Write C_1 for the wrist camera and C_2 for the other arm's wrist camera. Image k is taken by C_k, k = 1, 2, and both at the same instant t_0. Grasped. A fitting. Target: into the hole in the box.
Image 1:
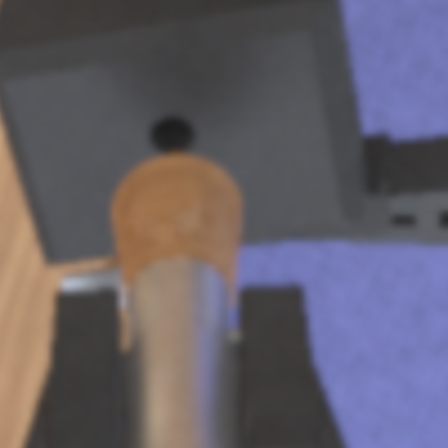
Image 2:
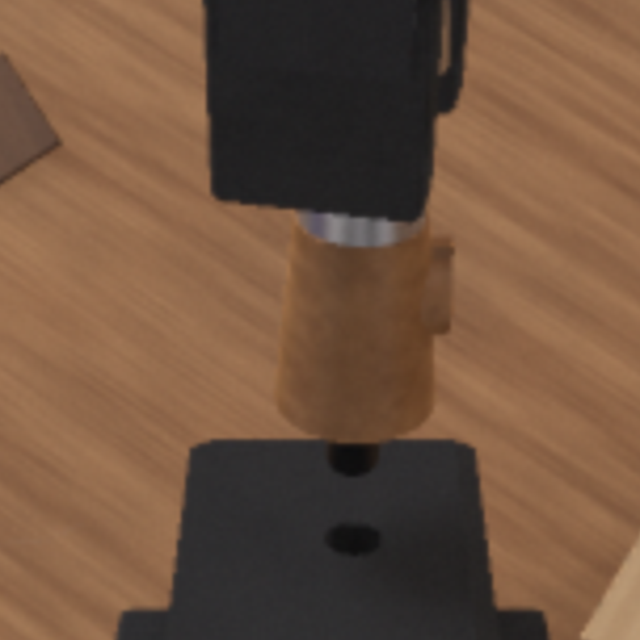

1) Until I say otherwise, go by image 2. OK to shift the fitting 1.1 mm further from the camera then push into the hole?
No. Tilt the fitting's back end 4.8° further from the camera, pivoting on its tip. Then make that move, and guide it straight in.
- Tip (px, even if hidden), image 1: [176, 178]
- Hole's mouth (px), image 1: [172, 136]
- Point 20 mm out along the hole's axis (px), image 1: [158, 236]
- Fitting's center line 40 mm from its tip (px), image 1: [181, 405]
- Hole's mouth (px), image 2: [354, 538]
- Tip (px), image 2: [352, 462]
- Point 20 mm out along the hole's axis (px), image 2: [356, 340]
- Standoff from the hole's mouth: 8.8 mm
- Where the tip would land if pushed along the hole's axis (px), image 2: [351, 544]
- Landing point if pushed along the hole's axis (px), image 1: [182, 137]
